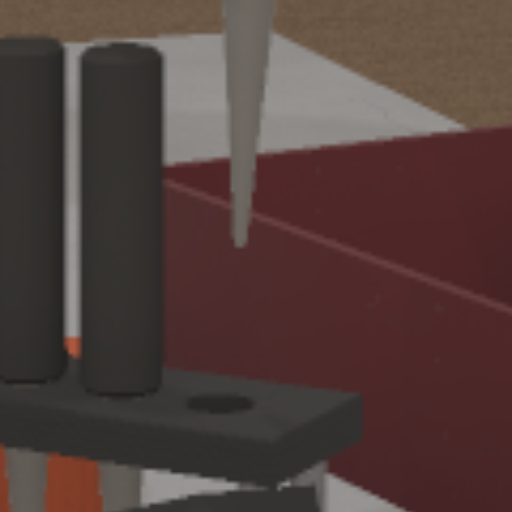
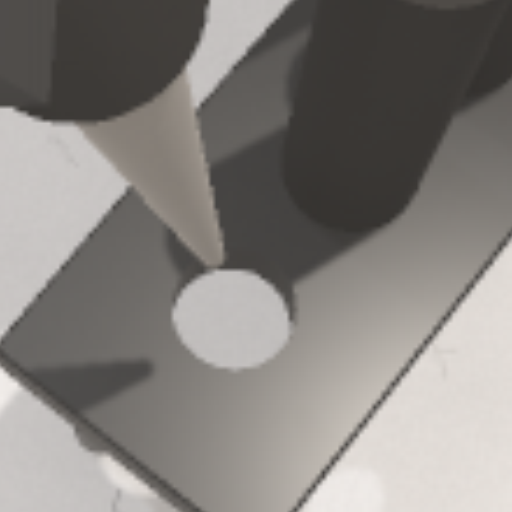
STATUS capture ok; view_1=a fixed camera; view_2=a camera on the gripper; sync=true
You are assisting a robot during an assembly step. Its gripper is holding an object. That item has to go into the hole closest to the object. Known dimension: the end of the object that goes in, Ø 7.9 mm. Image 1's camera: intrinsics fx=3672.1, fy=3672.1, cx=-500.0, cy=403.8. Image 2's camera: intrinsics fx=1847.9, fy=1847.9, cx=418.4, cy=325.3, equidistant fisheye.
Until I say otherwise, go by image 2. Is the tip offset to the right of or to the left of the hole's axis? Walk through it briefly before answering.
Tip at (213, 256), hole at (234, 307)
Gap along the axis ≈ 23.0 mm
Pushed straight in, it lands at (202, 333)
Its miss has a component of 31.8 px to the left
Scale that way ≈ 12.51 px/mm
Offset = 31.8 / 12.51 = 2.5 mm
Answer: Left

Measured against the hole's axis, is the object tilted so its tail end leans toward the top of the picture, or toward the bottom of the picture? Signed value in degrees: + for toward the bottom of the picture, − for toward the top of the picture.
0

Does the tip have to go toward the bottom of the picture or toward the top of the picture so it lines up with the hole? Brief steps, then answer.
Tip at (213, 256), hole at (234, 307)
Gap along the axis ≈ 23.0 mm
Pushed straight in, it lands at (202, 333)
Its miss has a component of 26.3 px toward the bottom of the picture
Scale that way ≈ 12.2 px/mm
Offset = 26.3 / 12.2 = 2.2 mm
Answer: Up

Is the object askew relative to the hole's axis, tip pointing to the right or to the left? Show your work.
Tip at (213, 256)
30 mm back along its center line: (132, 100)
If it were straight, that would be at (236, 105)
The difference has a component of 103.8 px to the left
At about 19.15 px/mm, that's 103.8 / 19.15 = 5.4 mm
Its tail end leans asin(5.4 / 30) = 10° that way, so its tip points to the right
Answer: Right
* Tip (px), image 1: (239, 244)
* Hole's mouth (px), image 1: (219, 403)
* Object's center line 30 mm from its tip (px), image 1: (247, 35)
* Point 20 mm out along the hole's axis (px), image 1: (220, 262)
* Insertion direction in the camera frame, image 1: [0.04, 0.96, 0.26]
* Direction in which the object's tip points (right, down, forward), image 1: [0.05, 0.90, 0.43]
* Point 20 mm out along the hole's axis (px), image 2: (249, 239)
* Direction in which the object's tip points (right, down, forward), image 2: [0.03, 0.24, 0.97]
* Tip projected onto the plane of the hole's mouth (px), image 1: (238, 407)

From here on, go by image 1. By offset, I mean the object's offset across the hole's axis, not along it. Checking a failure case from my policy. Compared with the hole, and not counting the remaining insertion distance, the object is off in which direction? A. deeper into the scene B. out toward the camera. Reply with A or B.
B

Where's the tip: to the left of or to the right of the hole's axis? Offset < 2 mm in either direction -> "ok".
Right

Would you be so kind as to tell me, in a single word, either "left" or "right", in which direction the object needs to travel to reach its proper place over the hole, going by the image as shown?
left
